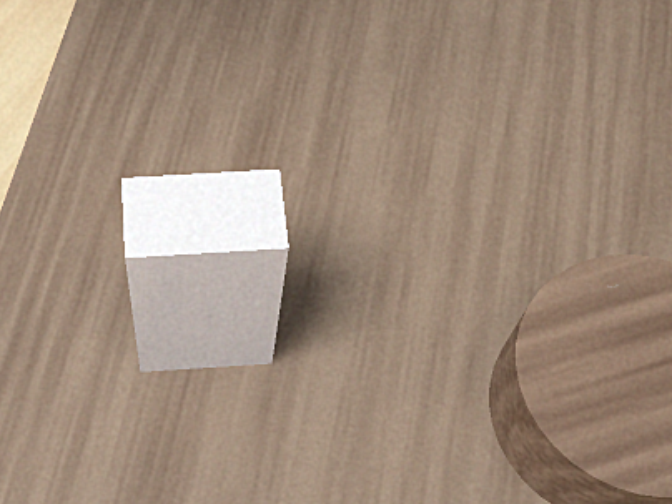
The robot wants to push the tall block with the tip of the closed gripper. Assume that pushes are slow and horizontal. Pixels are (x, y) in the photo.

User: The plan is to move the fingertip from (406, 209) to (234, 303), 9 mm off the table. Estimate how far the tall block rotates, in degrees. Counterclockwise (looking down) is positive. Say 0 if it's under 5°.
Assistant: 0
